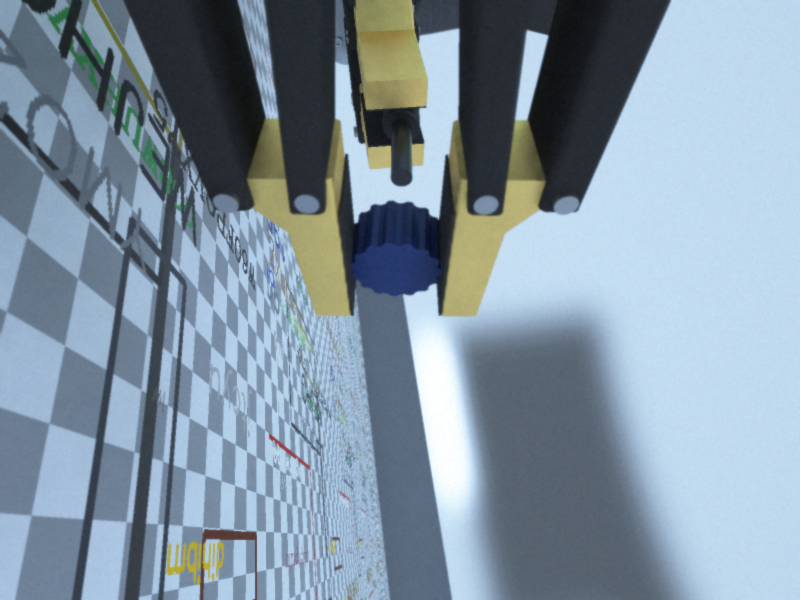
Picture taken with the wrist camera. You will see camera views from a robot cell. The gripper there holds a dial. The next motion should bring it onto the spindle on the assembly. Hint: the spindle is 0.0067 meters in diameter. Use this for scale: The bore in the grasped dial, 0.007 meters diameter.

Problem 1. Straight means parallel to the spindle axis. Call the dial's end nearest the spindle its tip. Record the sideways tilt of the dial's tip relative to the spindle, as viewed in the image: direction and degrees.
Right, 2°
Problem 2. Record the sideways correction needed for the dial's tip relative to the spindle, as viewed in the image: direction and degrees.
Left, 2°
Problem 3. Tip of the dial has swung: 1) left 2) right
2
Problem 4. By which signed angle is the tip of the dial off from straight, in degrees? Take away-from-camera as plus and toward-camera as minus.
-6°
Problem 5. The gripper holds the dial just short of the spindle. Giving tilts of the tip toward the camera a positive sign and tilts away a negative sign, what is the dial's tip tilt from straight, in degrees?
+6°
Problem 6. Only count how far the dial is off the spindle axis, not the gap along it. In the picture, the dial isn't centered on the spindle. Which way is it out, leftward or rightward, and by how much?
Leftward, 1.1 mm
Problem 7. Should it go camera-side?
No.
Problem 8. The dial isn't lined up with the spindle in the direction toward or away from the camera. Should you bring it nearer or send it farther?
Farther
